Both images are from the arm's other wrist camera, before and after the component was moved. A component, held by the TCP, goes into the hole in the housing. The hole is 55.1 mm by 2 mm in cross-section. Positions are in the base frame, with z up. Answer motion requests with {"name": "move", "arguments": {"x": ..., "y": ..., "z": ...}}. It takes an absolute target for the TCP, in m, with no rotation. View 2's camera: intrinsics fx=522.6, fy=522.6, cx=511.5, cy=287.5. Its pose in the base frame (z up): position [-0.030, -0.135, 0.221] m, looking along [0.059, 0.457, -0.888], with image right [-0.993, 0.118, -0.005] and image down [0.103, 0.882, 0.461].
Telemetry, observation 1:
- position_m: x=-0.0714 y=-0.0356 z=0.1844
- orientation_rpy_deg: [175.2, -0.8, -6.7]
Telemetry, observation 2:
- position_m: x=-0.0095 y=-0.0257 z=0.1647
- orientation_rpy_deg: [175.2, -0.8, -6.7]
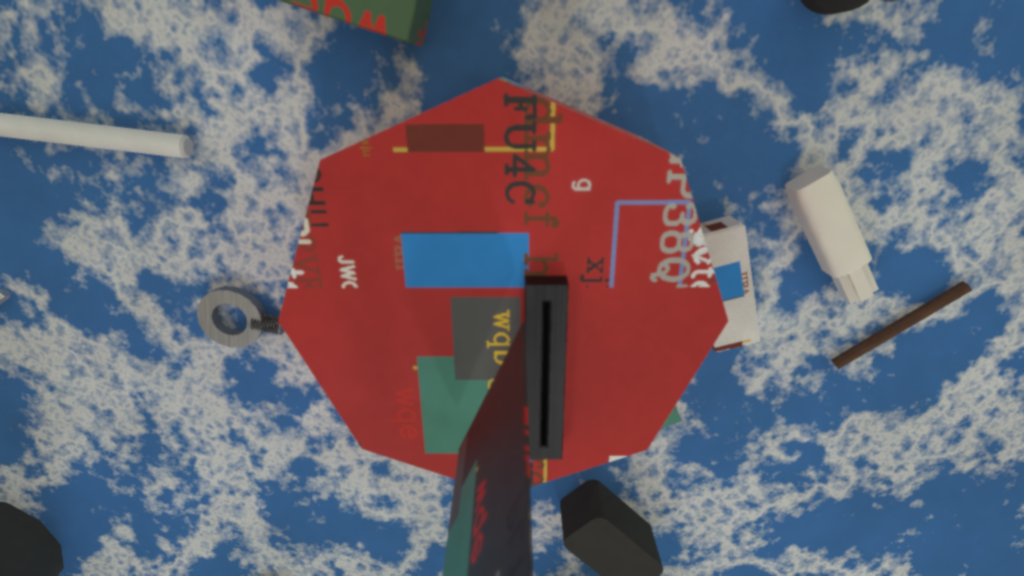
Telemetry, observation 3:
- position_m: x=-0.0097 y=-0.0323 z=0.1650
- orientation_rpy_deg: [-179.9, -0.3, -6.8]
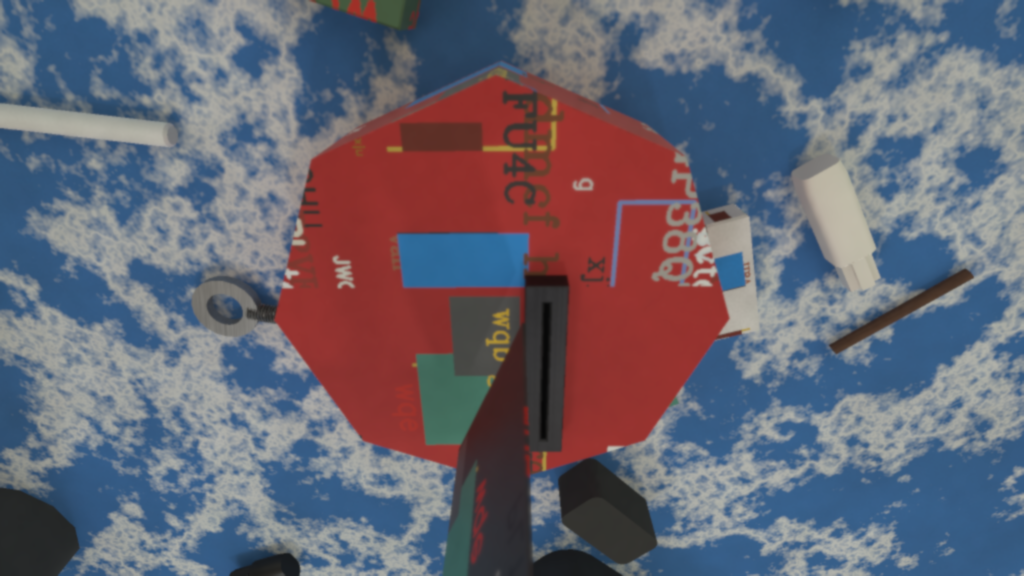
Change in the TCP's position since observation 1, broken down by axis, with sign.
x=0.0617 y=0.0033 z=-0.0194

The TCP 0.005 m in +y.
{"name": "move", "arguments": {"x": -0.0097, "y": -0.0273, "z": 0.1650}}

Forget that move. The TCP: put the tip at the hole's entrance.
{"name": "move", "arguments": {"x": -0.0274, "y": -0.0300, "z": 0.1581}}
